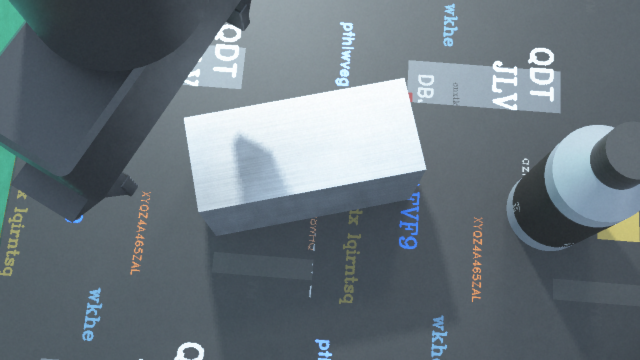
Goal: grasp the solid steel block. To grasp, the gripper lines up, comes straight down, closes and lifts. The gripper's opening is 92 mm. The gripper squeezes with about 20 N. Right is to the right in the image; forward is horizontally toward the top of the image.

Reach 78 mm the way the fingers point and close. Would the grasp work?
No.
